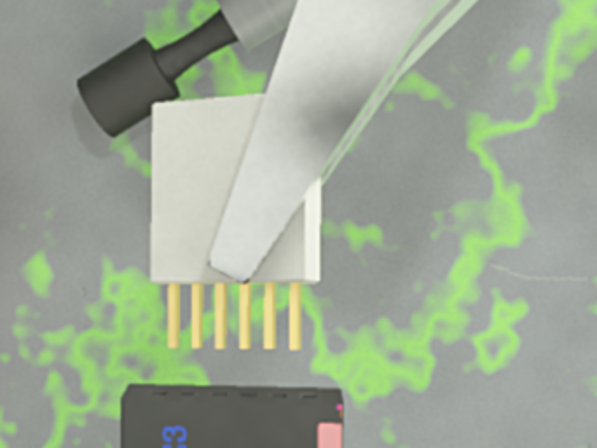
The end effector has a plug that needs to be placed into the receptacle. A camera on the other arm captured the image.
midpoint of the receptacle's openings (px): (233, 393)
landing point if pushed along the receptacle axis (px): (232, 365)
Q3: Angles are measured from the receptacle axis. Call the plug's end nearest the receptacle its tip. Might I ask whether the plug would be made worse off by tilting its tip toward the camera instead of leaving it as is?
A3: Yes
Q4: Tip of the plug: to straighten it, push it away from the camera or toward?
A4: Away
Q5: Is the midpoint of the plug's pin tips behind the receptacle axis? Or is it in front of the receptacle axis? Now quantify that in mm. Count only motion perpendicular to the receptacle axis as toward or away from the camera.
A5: 14.9 mm behind
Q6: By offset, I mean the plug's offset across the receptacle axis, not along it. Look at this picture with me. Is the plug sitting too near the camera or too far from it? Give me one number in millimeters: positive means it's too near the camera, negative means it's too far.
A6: -14.9 mm
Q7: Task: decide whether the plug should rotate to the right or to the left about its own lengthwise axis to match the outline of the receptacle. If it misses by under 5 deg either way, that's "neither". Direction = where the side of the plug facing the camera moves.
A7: right
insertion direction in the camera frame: [-0.02, 0.98, 0.20]
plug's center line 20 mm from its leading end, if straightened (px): (235, 192)
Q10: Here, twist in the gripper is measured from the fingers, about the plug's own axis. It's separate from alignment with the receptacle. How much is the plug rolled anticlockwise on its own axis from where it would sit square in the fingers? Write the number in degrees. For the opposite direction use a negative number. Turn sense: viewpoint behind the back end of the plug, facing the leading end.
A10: -24.8
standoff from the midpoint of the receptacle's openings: 2.2 mm
